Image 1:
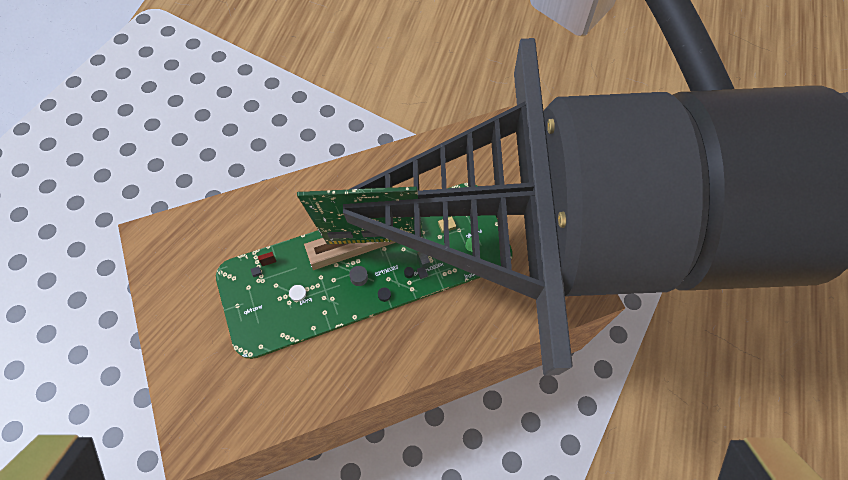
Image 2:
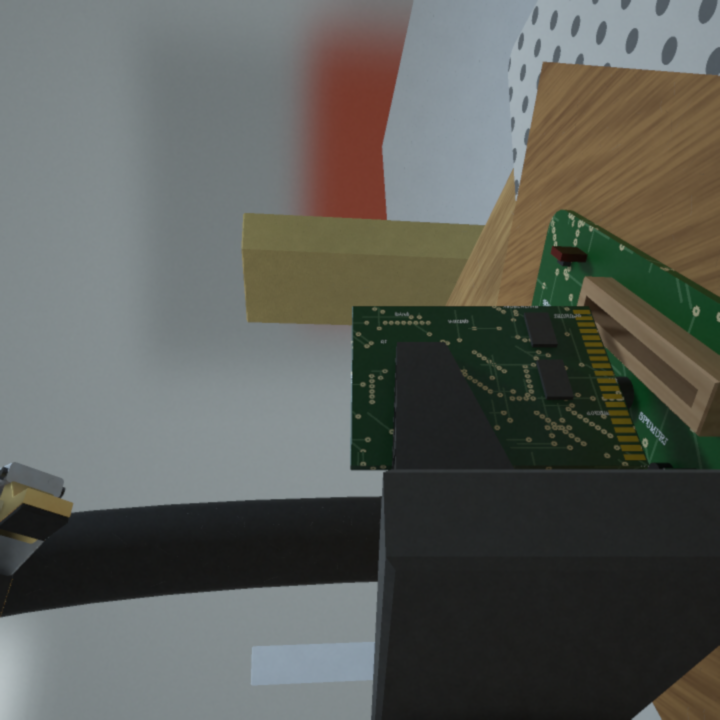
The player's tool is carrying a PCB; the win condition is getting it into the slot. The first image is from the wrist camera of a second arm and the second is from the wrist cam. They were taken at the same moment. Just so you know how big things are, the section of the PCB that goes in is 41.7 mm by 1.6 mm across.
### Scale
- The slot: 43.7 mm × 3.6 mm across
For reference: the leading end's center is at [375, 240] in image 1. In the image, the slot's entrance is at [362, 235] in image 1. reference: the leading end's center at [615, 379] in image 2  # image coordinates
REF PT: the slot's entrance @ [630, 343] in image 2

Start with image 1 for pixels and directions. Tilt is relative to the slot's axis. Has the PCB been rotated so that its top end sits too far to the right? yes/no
no
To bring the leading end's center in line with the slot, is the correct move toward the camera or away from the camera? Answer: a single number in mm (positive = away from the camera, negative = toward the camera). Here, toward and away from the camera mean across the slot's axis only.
5.1
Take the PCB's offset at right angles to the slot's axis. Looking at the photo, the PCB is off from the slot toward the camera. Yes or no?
Yes
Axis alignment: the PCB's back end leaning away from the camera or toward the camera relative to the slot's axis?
toward
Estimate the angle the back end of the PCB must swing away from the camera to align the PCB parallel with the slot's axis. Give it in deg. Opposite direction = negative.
6
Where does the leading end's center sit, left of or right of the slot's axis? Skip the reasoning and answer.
right
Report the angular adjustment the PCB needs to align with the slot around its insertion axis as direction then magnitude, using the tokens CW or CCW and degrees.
CCW 20
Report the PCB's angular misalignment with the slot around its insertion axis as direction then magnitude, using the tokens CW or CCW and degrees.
CW 20
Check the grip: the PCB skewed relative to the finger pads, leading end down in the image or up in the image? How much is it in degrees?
0°
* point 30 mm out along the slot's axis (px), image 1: [357, 201]
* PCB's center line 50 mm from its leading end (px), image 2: [362, 379]
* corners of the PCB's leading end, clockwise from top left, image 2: [589, 306], [649, 464], [646, 469], [587, 312]
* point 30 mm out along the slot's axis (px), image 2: [486, 339]
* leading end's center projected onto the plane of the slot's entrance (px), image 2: [632, 379]
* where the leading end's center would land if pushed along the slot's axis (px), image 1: [375, 244]
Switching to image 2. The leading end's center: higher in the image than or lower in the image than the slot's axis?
lower
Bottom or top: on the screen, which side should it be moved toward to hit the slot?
top
